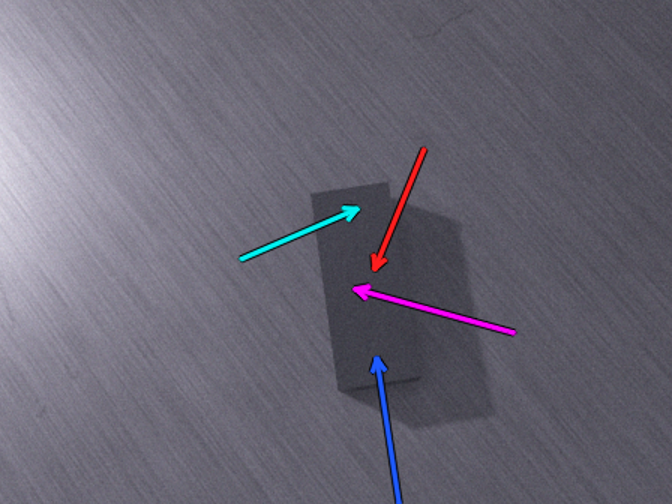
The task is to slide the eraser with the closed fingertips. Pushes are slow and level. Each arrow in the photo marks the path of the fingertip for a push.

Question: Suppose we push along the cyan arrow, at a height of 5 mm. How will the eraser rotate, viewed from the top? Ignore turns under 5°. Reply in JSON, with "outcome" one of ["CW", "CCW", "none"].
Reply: {"outcome": "CW"}

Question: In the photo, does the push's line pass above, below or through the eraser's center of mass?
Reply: Above it

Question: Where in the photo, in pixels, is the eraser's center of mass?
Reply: (365, 287)
